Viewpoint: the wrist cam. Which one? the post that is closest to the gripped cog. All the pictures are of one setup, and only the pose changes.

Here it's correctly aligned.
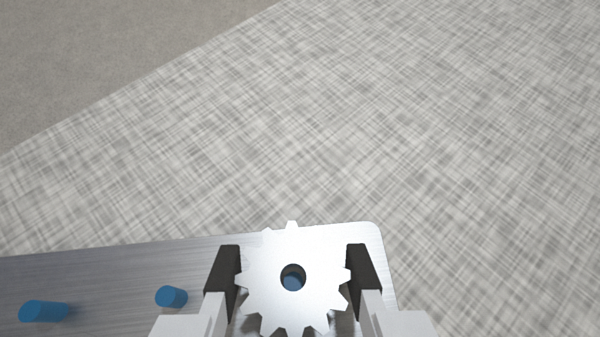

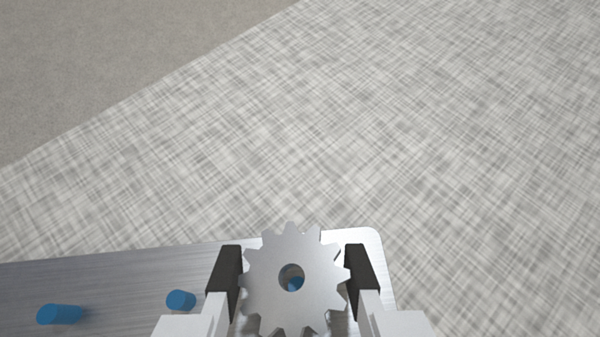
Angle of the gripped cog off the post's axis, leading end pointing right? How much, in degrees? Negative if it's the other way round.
+9

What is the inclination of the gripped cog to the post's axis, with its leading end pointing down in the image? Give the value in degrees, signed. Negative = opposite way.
0

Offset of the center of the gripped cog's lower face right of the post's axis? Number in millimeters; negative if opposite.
-1.3

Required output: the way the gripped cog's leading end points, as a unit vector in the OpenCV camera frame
[0.13, 0.45, 0.88]

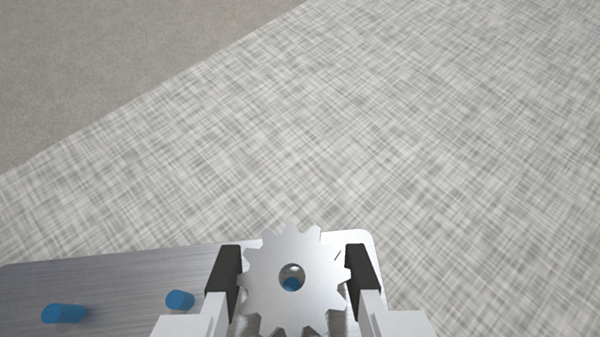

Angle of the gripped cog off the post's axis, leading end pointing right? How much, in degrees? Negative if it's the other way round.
+7

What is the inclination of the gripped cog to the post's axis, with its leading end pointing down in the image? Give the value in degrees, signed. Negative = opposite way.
0

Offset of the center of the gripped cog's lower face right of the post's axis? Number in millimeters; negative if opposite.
+1.4

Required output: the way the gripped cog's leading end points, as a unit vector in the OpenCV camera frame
[0.10, 0.46, 0.88]

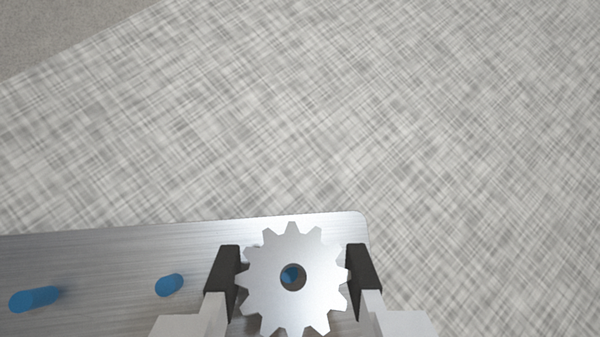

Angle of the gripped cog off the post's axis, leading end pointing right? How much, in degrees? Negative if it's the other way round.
+8

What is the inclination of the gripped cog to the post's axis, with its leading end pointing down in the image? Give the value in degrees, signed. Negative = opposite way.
+12

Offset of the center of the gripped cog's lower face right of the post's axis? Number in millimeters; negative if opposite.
-0.1

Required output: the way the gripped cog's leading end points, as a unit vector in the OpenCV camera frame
[-0.02, 0.46, 0.89]

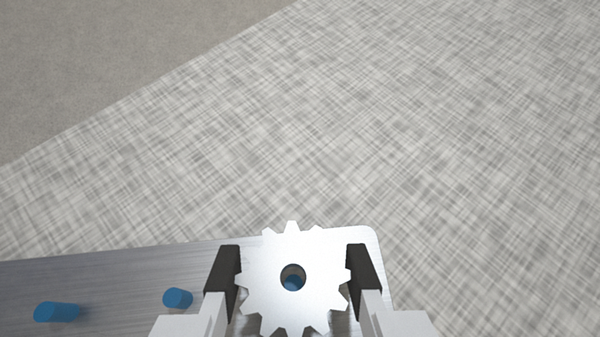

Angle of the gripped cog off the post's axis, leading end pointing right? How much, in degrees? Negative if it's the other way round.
0

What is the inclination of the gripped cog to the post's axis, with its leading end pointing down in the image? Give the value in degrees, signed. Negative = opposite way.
0

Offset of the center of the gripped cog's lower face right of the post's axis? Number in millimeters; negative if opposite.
0.0

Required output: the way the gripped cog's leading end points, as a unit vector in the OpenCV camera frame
[-0.02, 0.46, 0.89]

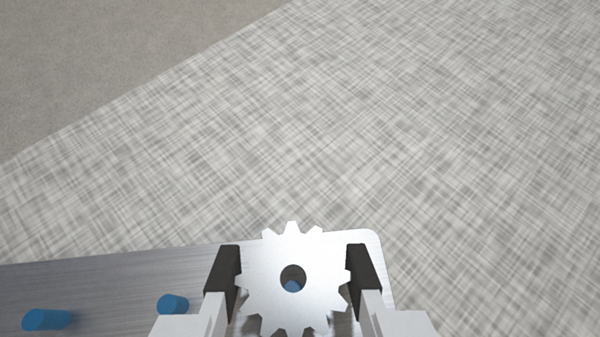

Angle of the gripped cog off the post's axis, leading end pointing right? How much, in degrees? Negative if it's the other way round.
0

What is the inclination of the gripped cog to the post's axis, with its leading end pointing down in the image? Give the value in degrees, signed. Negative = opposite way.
-2

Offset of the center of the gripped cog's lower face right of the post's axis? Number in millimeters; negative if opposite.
0.0

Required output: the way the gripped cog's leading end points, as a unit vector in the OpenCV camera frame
[-0.01, 0.43, 0.90]

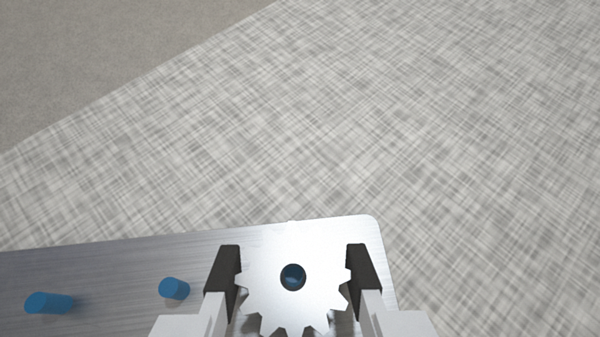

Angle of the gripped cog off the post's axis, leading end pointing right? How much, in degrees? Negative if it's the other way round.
0

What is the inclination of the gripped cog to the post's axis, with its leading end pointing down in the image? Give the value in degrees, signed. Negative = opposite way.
0

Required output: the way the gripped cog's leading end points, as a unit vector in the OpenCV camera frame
[-0.01, 0.47, 0.88]
